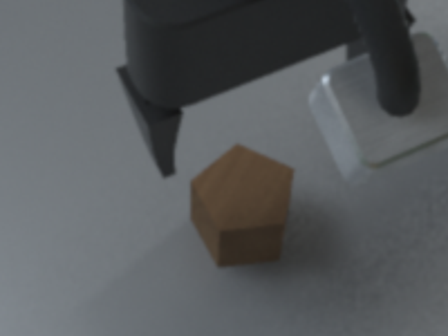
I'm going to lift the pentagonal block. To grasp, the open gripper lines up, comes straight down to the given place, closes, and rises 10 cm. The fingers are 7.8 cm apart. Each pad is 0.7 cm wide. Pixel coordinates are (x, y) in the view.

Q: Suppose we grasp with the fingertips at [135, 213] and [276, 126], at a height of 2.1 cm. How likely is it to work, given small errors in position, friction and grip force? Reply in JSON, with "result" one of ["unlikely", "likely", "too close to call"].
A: {"result": "unlikely"}
